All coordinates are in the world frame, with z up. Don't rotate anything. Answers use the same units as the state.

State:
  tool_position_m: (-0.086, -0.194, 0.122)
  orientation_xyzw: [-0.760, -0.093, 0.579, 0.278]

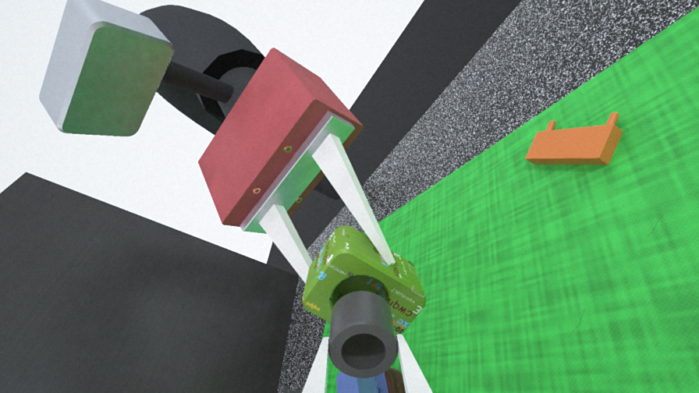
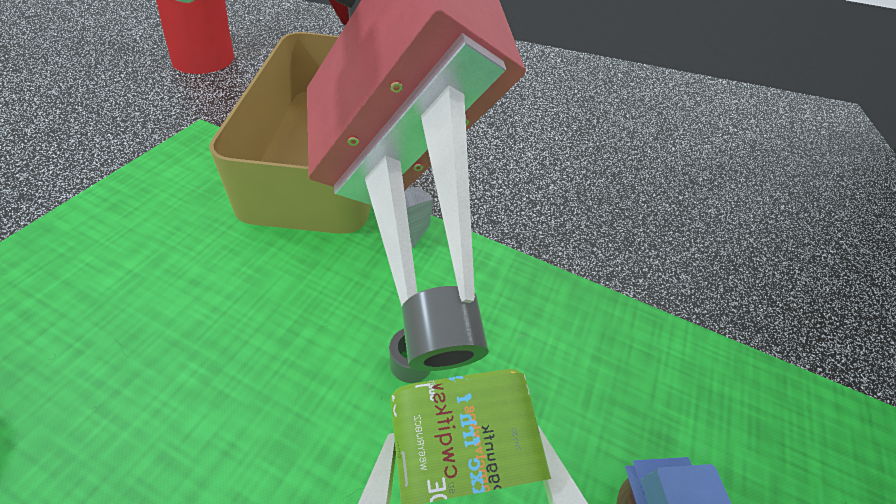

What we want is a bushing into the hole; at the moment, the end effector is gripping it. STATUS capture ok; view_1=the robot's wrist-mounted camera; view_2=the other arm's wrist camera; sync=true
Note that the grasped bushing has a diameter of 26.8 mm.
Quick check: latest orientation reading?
[-0.760, -0.093, 0.579, 0.278]
